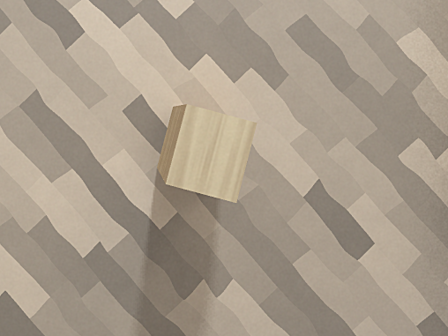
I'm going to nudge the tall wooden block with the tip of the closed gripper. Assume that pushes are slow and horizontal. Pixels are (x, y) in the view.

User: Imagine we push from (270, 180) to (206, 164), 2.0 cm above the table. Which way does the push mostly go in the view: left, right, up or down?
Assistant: left

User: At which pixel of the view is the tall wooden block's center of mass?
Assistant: (200, 148)

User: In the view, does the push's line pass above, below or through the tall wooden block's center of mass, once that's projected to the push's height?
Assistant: Below it

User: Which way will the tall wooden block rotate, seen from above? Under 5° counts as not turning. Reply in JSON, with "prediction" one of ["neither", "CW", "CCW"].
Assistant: {"prediction": "CW"}
